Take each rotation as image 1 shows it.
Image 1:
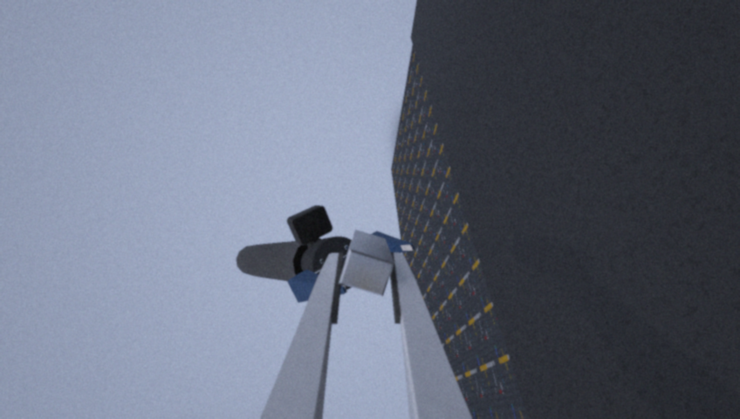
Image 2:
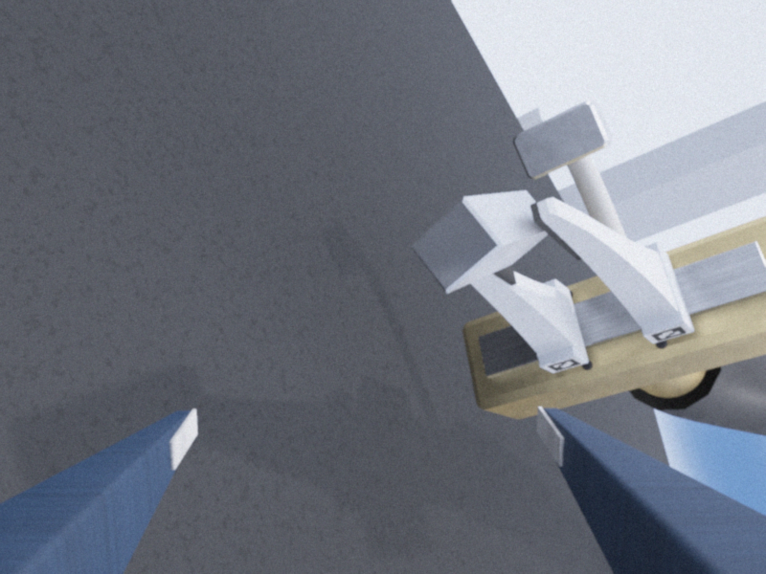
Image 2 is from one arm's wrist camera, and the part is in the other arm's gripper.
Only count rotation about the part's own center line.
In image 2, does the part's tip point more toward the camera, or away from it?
Toward
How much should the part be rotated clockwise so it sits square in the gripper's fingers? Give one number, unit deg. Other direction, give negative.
-18
